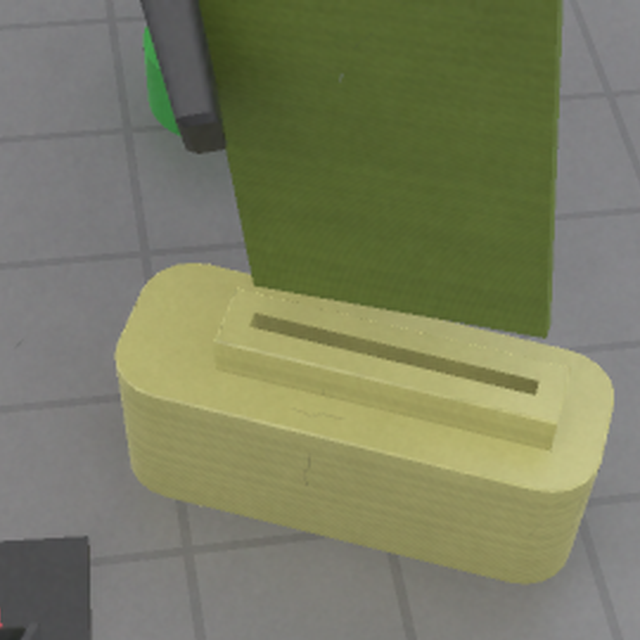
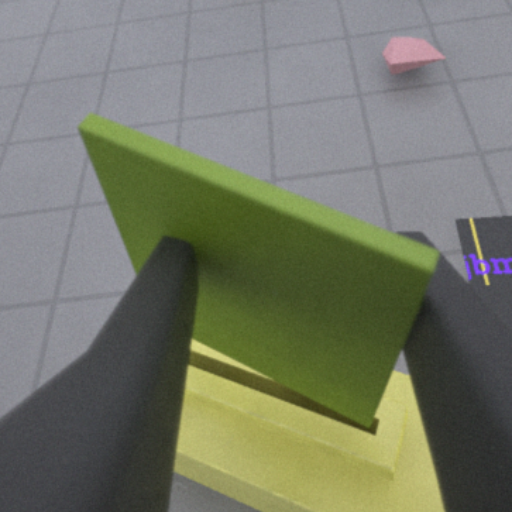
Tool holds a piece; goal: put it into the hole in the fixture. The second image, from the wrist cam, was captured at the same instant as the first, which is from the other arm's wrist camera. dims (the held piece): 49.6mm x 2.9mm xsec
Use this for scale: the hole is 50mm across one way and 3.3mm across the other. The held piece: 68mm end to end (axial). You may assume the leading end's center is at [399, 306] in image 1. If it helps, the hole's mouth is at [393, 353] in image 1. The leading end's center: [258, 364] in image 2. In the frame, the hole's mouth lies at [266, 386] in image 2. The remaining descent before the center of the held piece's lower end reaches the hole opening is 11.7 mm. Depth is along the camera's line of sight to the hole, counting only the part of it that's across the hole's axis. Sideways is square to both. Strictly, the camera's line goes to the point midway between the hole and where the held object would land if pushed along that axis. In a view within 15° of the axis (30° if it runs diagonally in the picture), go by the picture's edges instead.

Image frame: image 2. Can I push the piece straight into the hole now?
No. Tilt the piece's rear end 6° to the left and 7° further from the camera, pivoting on its leading end. Turn it 4° anticlockwise, as seen from its rear end. Then slide it straight in.
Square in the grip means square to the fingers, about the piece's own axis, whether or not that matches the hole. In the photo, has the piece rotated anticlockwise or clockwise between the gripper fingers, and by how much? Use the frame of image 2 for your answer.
It has rotated 26° clockwise between the fingers.
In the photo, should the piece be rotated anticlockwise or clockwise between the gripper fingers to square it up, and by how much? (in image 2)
It should be rotated 26° anticlockwise between the fingers.
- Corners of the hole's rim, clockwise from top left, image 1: [254, 312], [539, 380], [535, 395], [249, 326]
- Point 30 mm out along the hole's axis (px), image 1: [408, 221]
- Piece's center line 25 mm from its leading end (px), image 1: [388, 182]
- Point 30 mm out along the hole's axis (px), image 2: [242, 325]
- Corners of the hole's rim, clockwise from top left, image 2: [173, 343], [379, 419], [375, 435], [166, 356]
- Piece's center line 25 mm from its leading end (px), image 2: [254, 317]
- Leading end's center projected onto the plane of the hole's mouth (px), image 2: [267, 385]
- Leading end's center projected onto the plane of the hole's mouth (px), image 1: [393, 354]
